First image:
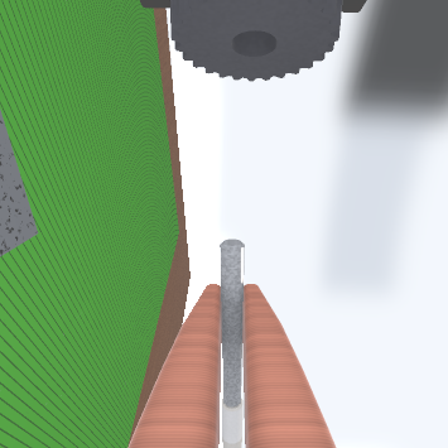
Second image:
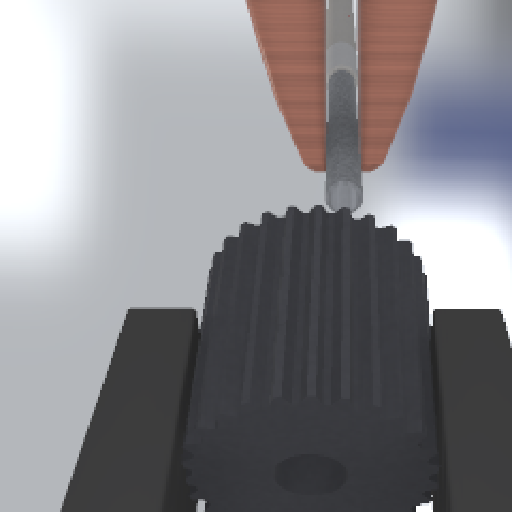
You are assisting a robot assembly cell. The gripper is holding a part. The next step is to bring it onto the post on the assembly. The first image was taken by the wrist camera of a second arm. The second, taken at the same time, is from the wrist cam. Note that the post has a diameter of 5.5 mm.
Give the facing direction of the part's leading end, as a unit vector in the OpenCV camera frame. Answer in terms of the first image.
[-0.02, 0.97, 0.25]
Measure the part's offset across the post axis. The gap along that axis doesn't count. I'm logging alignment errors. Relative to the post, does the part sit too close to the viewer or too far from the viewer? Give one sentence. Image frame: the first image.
It sits too close to the viewer.
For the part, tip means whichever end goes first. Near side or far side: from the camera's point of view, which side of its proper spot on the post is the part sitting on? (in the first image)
Near side
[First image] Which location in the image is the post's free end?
[232, 242]
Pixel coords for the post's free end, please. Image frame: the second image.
[344, 200]
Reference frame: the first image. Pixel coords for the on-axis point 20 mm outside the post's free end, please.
[232, 140]
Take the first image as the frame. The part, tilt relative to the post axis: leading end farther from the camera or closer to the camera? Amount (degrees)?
Closer, 17.4°
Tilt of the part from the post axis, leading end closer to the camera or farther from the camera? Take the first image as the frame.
Closer
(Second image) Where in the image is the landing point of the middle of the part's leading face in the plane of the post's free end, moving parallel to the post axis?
[321, 160]
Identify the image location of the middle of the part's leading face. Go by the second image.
[317, 282]
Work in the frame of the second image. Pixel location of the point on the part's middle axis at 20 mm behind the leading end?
[311, 449]
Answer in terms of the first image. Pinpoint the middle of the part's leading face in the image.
[254, 44]
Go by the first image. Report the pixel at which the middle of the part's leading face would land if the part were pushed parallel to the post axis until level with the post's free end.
[247, 253]
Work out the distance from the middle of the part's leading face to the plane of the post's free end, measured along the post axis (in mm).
32.8 mm
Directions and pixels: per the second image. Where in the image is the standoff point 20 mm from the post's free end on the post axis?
[345, 271]
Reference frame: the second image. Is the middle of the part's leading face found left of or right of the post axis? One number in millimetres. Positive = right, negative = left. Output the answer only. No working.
-3.3
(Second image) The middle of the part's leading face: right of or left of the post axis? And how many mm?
Left, 3.3 mm
